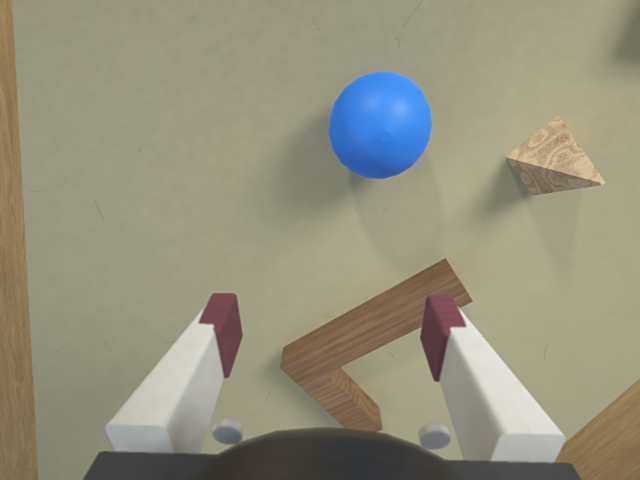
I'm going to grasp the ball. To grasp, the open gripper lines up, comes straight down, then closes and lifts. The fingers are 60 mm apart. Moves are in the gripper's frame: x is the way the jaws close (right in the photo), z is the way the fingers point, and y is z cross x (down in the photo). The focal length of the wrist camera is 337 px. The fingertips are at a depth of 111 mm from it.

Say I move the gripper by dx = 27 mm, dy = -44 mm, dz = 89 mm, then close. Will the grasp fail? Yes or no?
Yes
